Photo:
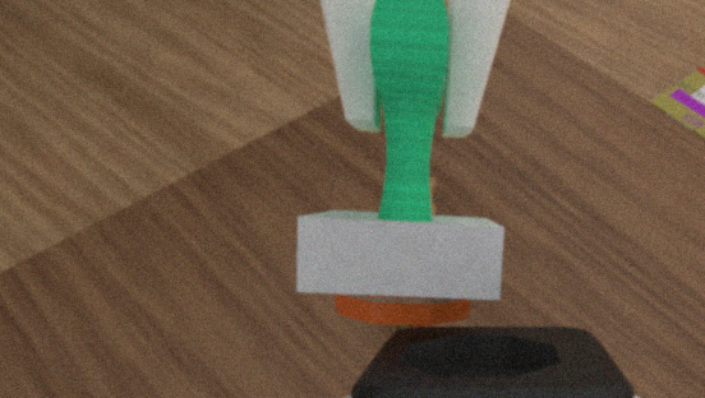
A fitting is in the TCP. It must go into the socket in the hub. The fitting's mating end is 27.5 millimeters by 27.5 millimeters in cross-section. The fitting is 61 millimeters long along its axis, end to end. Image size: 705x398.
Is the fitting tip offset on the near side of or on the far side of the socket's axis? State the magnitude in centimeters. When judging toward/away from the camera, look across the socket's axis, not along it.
far side, 2.34 cm
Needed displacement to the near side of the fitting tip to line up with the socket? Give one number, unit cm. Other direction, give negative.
+2.34
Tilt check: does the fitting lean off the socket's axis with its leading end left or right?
left
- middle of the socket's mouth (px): x=479, y=353
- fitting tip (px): x=404, y=312
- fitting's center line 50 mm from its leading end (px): x=412, y=72
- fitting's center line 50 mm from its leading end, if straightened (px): x=399, y=72
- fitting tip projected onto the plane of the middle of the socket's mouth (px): x=404, y=327
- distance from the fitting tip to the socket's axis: 2.76 cm
